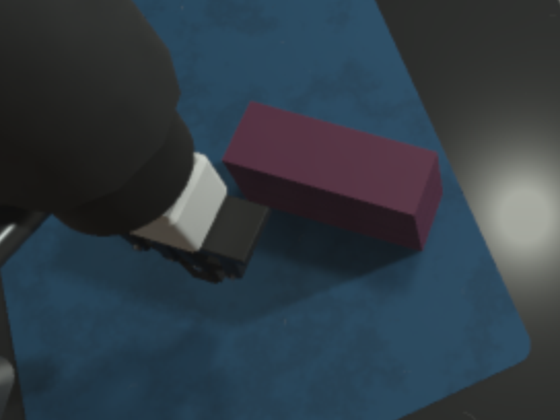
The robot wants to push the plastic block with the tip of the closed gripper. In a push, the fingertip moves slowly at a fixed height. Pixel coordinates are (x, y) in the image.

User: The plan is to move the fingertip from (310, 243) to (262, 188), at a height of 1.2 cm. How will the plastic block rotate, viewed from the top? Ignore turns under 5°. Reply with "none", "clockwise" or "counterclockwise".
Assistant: clockwise
